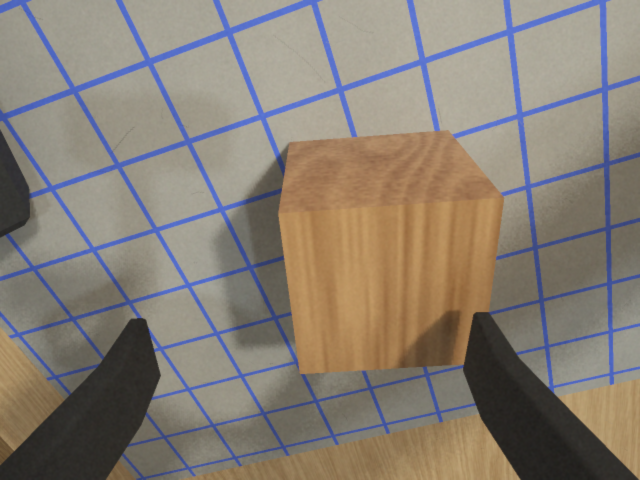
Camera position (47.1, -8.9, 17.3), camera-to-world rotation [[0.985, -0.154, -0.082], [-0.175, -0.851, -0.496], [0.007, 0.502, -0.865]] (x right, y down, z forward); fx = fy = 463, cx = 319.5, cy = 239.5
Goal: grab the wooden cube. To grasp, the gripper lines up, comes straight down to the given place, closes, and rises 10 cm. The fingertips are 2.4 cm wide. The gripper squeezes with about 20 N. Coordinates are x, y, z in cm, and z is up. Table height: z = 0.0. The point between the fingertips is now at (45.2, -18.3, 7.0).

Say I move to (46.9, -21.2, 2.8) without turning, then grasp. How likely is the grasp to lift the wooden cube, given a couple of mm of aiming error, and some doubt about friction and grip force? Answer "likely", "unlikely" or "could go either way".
could go either way

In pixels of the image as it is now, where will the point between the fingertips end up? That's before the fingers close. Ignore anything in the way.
(367, 321)

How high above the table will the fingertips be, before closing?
2.8 cm
